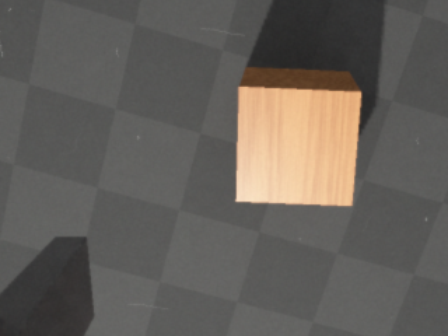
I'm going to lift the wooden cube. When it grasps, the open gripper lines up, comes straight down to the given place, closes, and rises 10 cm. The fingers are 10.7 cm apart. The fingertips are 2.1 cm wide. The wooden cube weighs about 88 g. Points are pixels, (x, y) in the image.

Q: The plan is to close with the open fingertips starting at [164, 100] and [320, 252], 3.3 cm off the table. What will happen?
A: It slips out as the fingers close.
